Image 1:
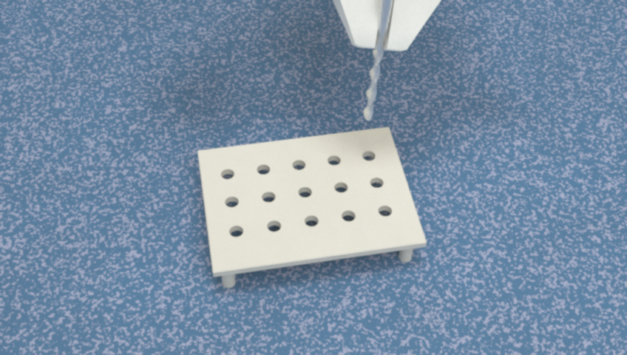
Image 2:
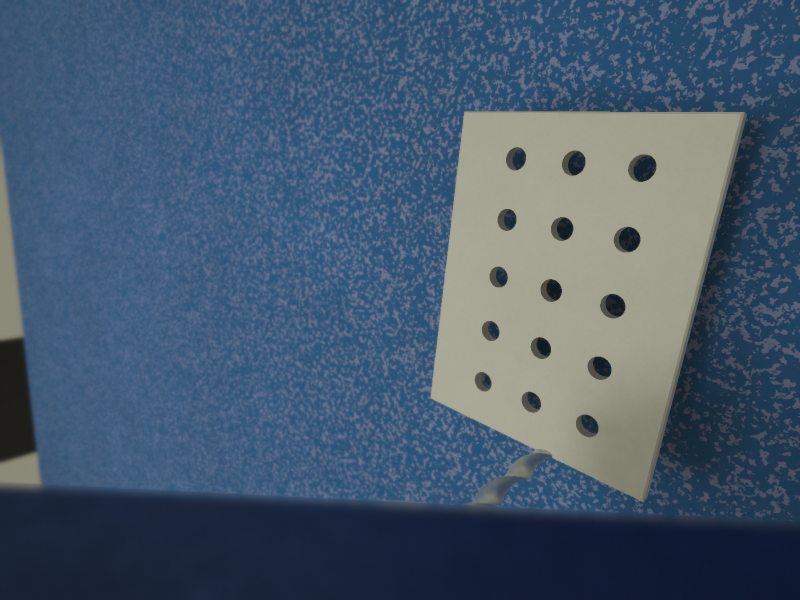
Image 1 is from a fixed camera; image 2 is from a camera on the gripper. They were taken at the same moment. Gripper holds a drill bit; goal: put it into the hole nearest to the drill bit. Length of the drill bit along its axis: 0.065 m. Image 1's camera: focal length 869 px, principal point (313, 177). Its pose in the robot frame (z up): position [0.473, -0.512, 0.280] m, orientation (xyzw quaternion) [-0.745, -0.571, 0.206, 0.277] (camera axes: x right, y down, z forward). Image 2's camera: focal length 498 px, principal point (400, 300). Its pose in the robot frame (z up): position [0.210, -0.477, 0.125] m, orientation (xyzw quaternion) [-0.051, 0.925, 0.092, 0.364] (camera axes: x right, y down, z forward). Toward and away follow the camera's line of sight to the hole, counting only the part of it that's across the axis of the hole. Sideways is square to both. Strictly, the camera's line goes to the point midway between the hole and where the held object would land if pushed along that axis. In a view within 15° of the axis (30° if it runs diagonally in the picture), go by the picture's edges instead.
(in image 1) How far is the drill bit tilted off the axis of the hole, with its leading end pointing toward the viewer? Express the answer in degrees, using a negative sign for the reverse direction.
0
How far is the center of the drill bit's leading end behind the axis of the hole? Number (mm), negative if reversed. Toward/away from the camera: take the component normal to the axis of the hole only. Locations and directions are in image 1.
0
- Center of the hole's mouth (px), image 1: (368, 156)
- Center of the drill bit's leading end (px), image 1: (367, 117)
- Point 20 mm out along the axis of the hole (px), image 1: (371, 121)
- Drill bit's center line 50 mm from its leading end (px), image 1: (384, 15)
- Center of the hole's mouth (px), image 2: (587, 425)
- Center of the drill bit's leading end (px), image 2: (543, 453)
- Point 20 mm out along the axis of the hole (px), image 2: (546, 456)
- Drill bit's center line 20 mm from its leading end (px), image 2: (484, 500)
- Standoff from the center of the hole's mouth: 23 mm
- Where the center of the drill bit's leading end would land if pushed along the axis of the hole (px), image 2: (589, 418)
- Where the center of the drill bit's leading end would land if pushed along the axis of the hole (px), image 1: (364, 156)
